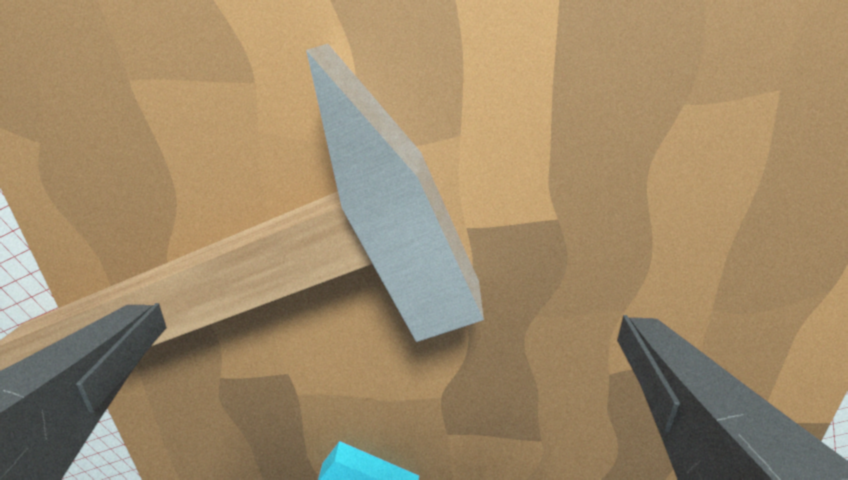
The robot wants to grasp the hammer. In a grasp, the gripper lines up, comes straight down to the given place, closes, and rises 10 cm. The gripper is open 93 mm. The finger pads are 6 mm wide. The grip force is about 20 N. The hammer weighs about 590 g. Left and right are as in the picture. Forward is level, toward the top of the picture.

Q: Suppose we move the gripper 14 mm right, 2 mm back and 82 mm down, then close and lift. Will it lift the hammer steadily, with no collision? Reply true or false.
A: true
